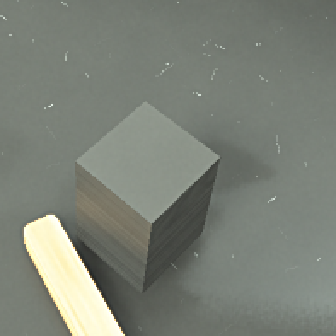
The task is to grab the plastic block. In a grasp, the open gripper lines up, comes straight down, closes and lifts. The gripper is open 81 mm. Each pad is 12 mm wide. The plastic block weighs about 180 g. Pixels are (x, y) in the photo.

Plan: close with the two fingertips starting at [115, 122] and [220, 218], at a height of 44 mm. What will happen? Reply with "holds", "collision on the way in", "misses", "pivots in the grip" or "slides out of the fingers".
holds
